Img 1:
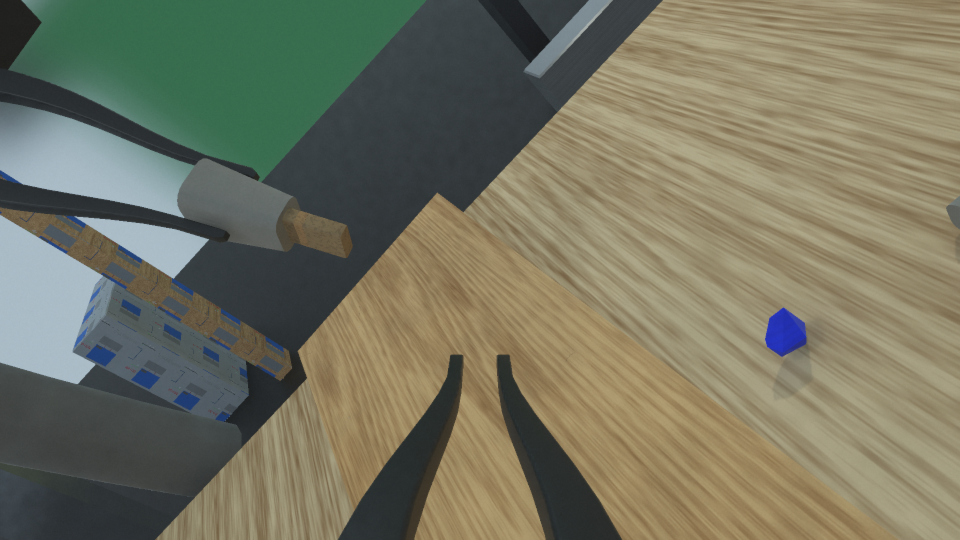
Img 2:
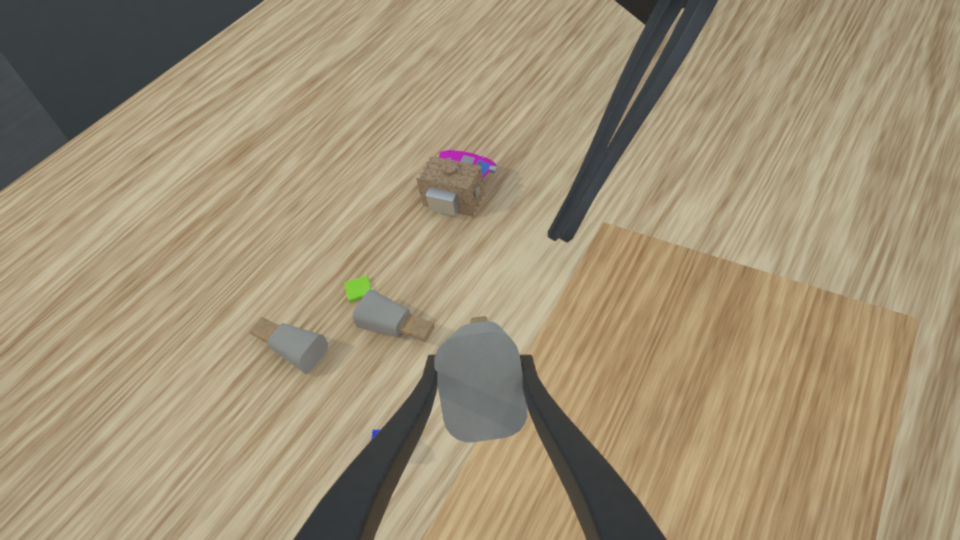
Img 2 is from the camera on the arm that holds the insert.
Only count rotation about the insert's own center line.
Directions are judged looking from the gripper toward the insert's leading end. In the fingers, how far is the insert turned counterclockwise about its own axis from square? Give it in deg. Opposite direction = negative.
+9
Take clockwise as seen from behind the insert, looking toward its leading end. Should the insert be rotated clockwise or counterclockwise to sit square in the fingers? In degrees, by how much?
9° clockwise
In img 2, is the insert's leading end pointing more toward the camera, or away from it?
away
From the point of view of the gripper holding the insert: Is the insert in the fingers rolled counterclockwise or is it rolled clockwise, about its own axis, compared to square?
counterclockwise
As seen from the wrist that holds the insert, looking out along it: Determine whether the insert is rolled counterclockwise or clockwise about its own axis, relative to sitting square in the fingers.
counterclockwise
